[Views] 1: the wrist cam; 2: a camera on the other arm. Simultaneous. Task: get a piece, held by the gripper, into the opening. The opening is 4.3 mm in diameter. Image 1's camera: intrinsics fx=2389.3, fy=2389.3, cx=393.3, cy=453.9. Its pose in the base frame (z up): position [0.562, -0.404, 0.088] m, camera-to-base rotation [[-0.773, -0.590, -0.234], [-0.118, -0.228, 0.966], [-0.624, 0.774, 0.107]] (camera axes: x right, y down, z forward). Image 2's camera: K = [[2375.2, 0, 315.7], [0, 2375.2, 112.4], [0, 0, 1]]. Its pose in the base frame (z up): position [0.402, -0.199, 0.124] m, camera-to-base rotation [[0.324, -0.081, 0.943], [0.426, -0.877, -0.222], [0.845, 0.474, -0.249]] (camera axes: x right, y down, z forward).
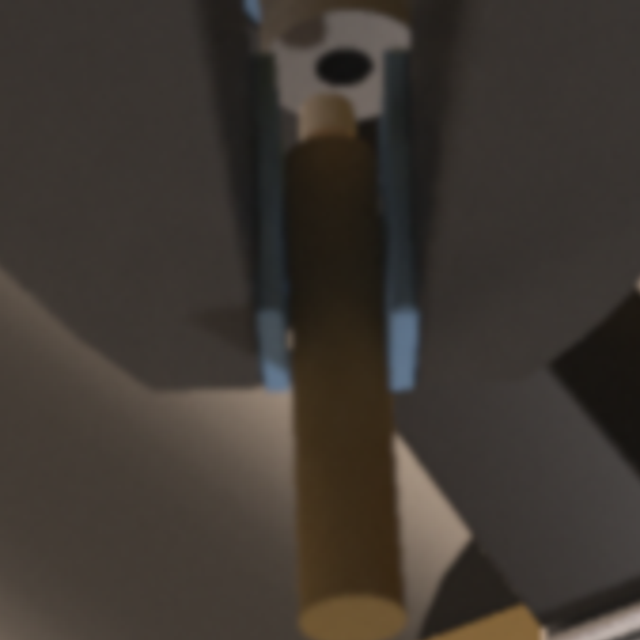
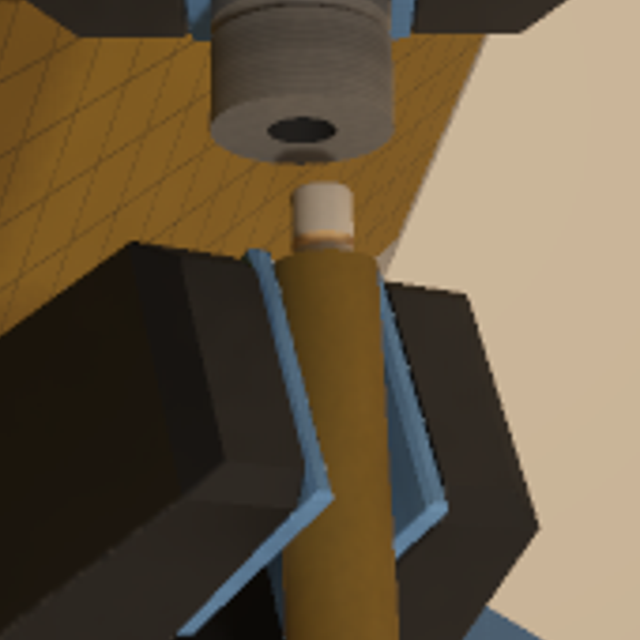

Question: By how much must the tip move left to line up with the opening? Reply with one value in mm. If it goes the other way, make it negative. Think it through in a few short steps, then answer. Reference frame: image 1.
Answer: Tip at (327, 108), opening at (344, 67)
Gap along the axis ≈ 3.8 mm
Pushed straight in, it lands at (324, 67)
Its miss has a component of 19.9 px left
Scale that way ≈ 14.12 px/mm
Offset = 19.9 / 14.12 = 1.4 mm
Answer: -1.4
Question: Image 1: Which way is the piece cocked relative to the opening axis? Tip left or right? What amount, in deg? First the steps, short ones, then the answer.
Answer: Tip at (327, 108)
30 mm back along its center line: (345, 475)
If it were straight, that would be at (360, 472)
The difference has a component of 14.4 px left
At about 15.79 px/mm, that's 14.4 / 15.79 = 0.9 mm
Its rear end leans asin(0.9 / 30) = 2° that way, so its tip points right
Answer: Right, 2°
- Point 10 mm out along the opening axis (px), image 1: (354, 178)
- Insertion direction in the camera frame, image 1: [-0.08, -0.84, 0.53]
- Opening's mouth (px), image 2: (302, 130)
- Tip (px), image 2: (320, 192)
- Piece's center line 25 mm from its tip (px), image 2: (340, 594)
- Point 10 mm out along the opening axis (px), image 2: (304, 282)
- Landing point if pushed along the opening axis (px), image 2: (319, 135)
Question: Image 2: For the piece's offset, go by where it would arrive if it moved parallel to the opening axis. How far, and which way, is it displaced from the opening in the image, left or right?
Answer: 1.1 mm right
